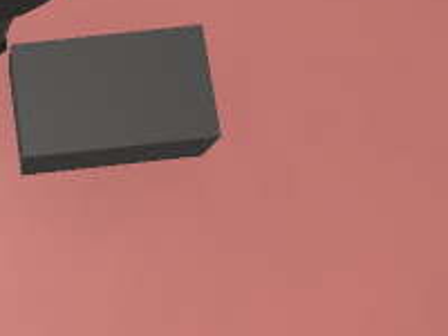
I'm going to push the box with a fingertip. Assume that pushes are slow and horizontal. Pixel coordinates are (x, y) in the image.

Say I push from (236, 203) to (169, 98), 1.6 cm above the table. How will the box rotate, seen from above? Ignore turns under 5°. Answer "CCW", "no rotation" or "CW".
CCW
